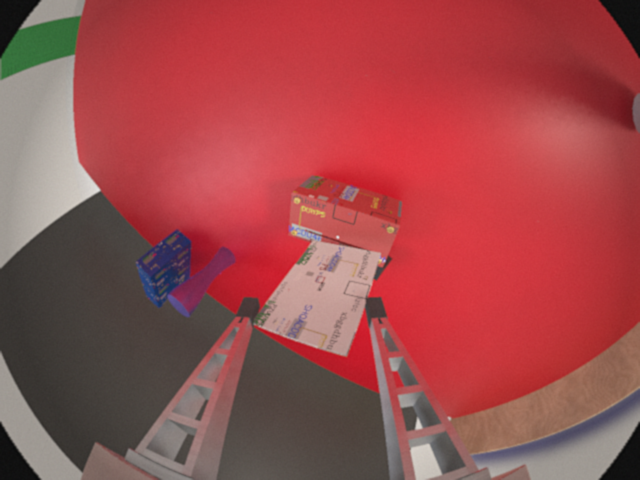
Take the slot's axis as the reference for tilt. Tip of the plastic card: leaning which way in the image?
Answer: Right

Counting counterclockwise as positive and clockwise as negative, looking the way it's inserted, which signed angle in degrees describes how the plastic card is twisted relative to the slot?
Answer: 11°

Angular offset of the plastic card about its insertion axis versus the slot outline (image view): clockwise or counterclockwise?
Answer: counterclockwise

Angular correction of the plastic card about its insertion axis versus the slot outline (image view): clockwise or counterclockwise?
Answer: clockwise

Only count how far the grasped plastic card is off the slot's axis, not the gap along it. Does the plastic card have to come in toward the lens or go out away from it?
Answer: out

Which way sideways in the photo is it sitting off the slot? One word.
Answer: right

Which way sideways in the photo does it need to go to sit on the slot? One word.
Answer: left
